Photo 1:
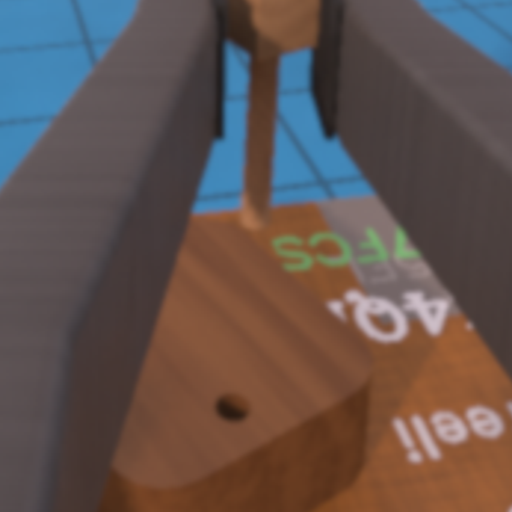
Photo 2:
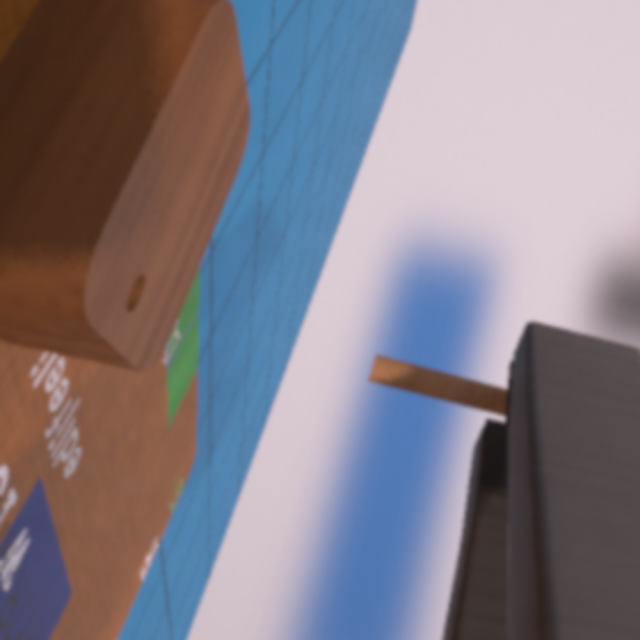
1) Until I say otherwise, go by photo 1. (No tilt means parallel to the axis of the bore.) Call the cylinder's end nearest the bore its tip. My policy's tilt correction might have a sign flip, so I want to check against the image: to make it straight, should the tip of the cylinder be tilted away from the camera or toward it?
The tip should be tilted toward the camera.
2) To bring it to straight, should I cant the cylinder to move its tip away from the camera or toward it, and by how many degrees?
Tip toward the camera, 2°
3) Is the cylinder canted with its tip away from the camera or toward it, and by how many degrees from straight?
Tip away from the camera, 2°
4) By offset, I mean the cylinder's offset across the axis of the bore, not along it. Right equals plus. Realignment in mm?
-2.9 mm
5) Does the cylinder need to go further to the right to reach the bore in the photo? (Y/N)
N
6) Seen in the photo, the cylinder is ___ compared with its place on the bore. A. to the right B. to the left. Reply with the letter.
A
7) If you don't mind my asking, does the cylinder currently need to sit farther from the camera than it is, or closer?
farther
